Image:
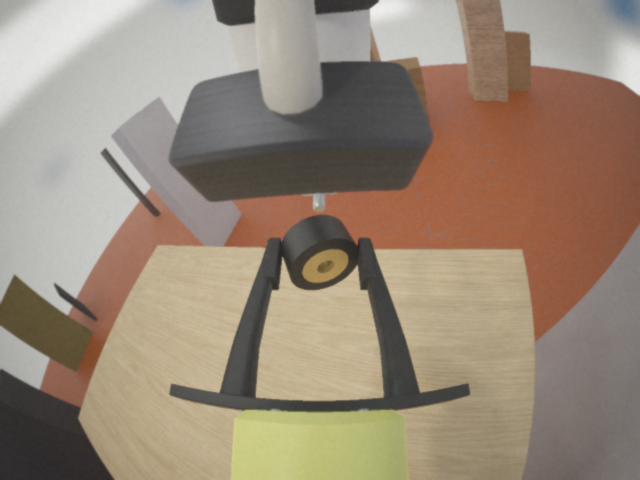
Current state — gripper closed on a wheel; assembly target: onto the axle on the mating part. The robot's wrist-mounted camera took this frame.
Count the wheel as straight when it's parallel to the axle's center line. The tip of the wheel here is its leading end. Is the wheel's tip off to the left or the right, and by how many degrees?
The left, 19°
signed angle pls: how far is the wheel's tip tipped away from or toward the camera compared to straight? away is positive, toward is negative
+9°
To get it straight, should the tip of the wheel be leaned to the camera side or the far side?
Lean it 9° to the camera side.
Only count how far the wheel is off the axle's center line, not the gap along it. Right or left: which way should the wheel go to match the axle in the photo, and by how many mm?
Right, 3.4 mm
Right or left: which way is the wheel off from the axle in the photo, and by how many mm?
Left, 3.4 mm
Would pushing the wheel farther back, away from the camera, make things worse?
Yes
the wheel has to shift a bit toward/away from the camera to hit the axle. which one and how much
toward, 3.9 mm
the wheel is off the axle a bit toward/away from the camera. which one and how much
away, 3.9 mm
